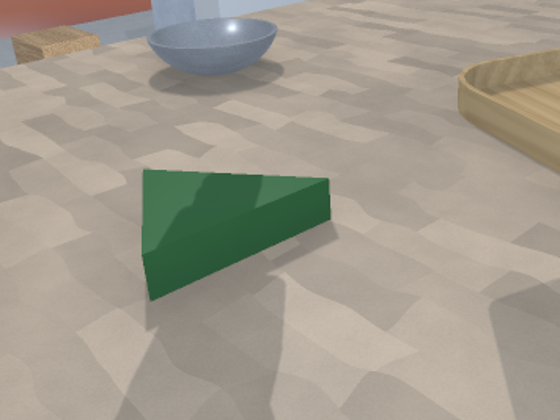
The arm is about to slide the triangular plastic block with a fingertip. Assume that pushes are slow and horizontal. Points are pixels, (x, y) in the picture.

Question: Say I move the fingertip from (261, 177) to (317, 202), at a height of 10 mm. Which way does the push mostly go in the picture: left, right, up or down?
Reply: right

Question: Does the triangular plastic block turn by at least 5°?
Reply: Yes
